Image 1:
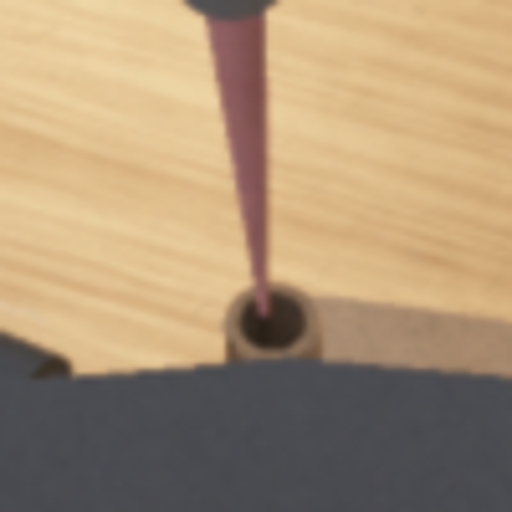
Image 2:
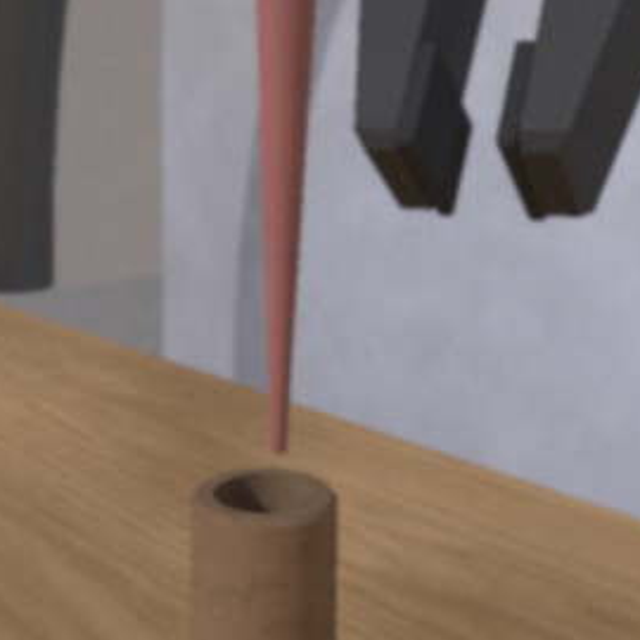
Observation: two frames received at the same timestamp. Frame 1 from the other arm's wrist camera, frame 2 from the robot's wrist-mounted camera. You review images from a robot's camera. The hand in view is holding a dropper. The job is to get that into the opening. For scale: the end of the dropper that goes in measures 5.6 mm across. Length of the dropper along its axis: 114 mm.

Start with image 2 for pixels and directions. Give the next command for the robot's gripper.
Swing the dropper's top 3° away from the camera, pivoting on its leading end. Move the dropper 1.0 mm left. Then slide it straight in.
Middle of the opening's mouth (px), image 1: x=272, y=321
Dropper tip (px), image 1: x=264, y=310
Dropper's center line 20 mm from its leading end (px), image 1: x=253, y=195
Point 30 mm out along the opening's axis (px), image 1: x=267, y=155
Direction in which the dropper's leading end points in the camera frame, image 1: [0.04, 0.59, 0.80]
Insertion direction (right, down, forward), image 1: [0.01, 0.56, 0.83]
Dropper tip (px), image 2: x=278, y=450
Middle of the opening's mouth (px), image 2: x=264, y=492
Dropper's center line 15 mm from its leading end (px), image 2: x=282, y=243
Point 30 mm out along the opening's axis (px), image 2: x=267, y=69
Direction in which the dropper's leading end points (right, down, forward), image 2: [-0.02, 0.99, 0.13]
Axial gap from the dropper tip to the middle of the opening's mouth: 3.0 mm
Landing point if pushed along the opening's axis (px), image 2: x=278, y=492
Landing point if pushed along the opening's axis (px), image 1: x=264, y=325
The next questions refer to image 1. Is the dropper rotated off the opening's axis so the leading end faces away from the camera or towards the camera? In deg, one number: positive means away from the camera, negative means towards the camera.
-3
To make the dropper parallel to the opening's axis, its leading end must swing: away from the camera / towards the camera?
Away
